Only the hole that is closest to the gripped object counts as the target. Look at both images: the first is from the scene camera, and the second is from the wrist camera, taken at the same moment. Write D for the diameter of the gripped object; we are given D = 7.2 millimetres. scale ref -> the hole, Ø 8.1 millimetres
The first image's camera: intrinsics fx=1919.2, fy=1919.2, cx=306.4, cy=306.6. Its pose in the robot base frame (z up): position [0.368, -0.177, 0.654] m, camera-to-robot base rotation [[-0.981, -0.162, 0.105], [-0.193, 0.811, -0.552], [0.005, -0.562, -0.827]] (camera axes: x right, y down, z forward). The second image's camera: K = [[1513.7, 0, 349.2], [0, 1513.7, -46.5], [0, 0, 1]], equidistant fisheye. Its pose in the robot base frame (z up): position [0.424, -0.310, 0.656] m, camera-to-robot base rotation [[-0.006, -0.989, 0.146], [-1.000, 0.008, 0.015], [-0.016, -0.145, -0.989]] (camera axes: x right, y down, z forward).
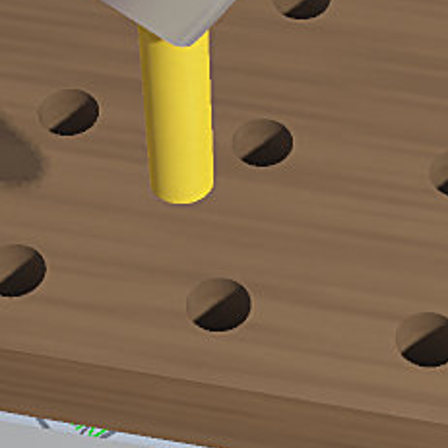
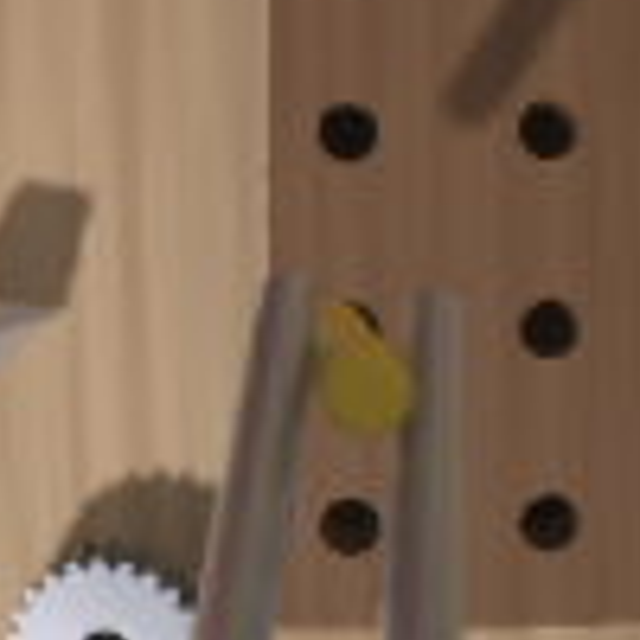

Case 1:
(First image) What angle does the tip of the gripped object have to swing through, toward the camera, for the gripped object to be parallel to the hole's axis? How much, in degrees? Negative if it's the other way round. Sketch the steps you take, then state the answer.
Tip at (182, 186)
20 mm back along its center line: (174, 55)
If it were straight, that would be at (172, 67)
The difference has a component of 12.0 px away from the camera
At about 7.26 px/mm, that's 12.0 / 7.26 = 1.7 mm
Its back end leans asin(1.7 / 20) = 5° that way, so its tip points toward the camera
Final answer: -5
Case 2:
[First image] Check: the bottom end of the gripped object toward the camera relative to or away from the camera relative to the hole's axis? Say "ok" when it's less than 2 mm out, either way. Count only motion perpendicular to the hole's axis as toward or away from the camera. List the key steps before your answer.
Tip at (182, 186), hole at (218, 304)
Gap along the axis ≈ 25.4 mm
Pushed straight in, it lands at (192, 312)
Its miss has a component of 6.3 px toward the camera
Scale that way ≈ 6.7 px/mm
Offset = 6.3 / 6.7 = 0.9 mm
Final answer: ok
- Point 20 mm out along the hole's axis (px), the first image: (212, 206)
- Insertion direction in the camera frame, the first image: [0.00, 0.56, 0.83]
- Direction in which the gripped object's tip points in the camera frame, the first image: [-0.01, 0.63, 0.78]
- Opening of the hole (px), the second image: (349, 332)
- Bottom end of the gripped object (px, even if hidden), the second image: (329, 330)
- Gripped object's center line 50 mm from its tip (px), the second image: (362, 385)
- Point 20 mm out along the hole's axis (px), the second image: (346, 349)
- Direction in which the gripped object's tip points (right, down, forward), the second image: [-0.07, 0.16, 0.99]
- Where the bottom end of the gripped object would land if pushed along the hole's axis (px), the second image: (335, 310)
